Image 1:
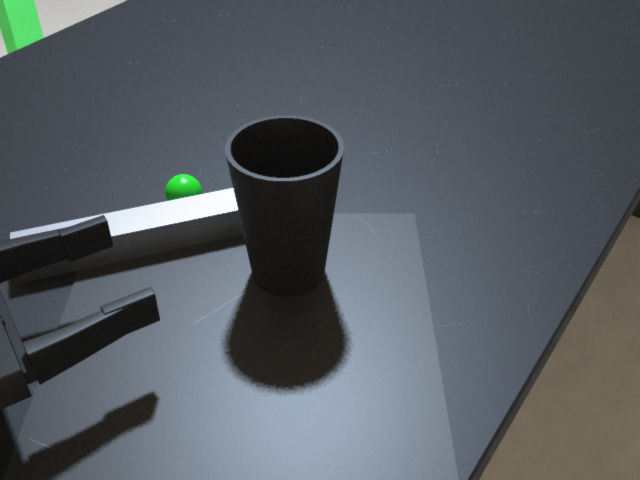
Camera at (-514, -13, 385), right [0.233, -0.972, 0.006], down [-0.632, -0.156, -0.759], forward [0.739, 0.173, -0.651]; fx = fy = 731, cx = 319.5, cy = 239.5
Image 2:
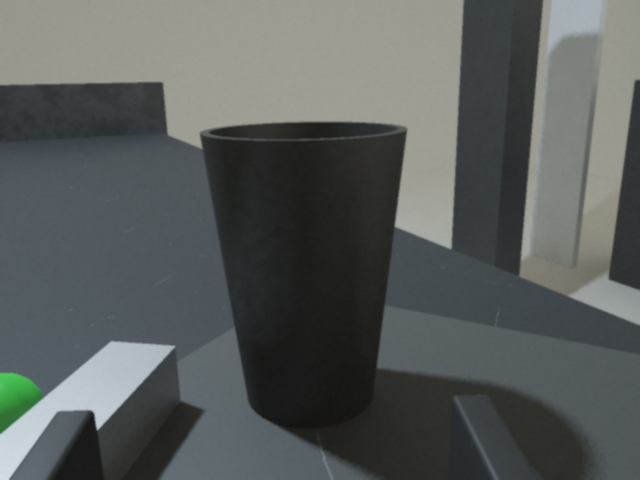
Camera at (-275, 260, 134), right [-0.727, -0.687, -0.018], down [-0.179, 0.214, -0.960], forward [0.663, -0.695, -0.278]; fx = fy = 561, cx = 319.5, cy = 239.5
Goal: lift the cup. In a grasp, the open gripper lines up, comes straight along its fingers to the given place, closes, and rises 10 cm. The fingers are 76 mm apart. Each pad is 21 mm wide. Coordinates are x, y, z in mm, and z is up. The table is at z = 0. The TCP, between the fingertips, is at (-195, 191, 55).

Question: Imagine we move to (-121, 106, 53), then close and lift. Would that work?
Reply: Yes.

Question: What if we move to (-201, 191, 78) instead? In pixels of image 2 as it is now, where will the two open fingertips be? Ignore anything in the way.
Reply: (103, 373) and (483, 359)

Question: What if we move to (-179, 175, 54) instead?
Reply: (135, 405) and (428, 394)
